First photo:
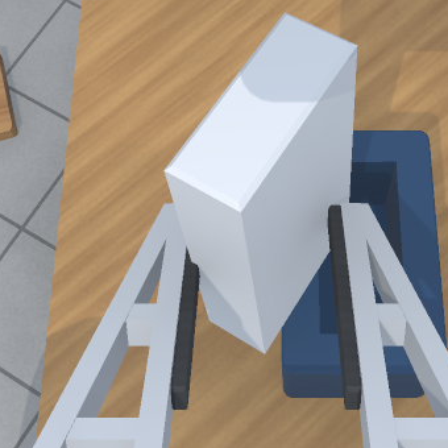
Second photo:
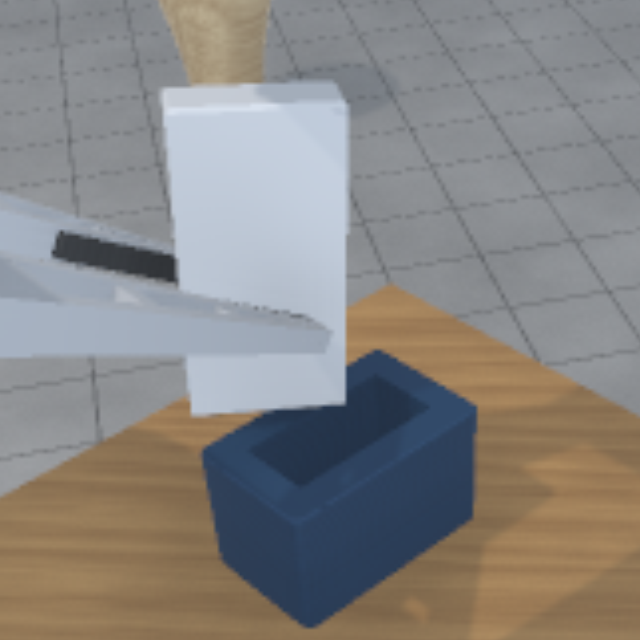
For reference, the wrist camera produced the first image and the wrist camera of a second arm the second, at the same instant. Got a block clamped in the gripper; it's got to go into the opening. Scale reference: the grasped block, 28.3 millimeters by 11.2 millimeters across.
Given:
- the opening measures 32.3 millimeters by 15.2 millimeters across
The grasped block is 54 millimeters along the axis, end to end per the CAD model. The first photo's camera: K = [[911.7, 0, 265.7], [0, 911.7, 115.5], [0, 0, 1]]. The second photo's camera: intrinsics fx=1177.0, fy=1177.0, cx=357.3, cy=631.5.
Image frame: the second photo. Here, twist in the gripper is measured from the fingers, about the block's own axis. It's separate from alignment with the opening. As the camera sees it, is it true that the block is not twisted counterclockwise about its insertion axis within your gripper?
Yes
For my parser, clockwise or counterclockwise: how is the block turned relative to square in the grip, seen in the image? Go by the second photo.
clockwise
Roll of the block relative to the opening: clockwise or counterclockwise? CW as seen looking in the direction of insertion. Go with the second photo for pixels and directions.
clockwise
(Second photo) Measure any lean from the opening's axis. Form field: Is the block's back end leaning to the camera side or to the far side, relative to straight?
The back end leans 5° to the far side.
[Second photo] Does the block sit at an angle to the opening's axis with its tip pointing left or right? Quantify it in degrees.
4 degrees left
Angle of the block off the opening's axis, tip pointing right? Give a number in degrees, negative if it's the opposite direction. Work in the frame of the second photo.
-4
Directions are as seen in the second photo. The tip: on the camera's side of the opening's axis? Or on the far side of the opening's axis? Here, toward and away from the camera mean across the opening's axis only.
far side
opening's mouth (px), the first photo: (359, 244)
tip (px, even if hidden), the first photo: (280, 271)
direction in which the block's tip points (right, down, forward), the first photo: [0.05, 0.54, 0.84]
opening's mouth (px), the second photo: (340, 428)
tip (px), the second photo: (265, 397)
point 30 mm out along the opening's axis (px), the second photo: (328, 284)
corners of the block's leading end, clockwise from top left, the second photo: (191, 389), (331, 378), (340, 404), (195, 416)
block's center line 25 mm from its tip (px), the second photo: (260, 270)
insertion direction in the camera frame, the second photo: [0.05, 0.67, 0.74]
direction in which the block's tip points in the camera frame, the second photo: [-0.02, 0.75, 0.67]
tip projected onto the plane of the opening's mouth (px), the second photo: (267, 409)
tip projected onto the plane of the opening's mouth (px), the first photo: (281, 275)
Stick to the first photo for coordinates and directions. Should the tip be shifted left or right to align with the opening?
right
